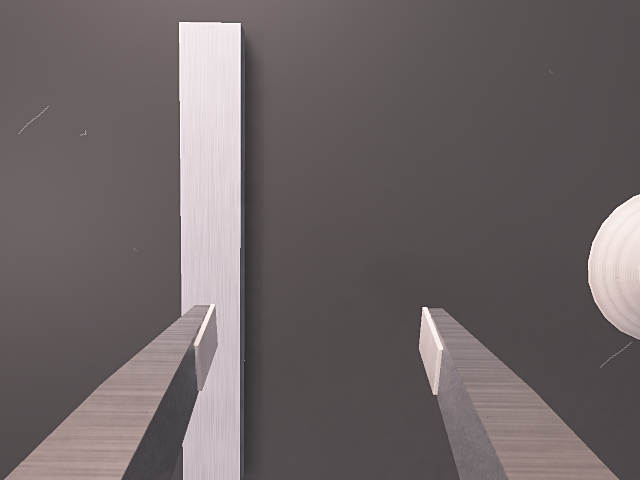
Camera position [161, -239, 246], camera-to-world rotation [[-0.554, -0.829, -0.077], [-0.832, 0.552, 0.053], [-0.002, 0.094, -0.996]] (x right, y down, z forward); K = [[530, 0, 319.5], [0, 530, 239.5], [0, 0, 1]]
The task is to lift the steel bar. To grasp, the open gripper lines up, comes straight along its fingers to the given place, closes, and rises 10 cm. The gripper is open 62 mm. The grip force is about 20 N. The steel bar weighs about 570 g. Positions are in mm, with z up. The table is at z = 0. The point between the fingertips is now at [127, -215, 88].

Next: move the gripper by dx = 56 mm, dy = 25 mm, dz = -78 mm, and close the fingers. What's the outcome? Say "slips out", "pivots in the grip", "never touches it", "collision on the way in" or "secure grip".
secure grip

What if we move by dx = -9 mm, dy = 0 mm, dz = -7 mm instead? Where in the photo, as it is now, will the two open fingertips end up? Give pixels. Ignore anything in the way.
[236, 340] and [430, 343]

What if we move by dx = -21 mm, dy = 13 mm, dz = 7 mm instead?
[217, 413] and [427, 417]

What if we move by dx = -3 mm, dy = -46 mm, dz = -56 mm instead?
[341, 233] and [494, 235]
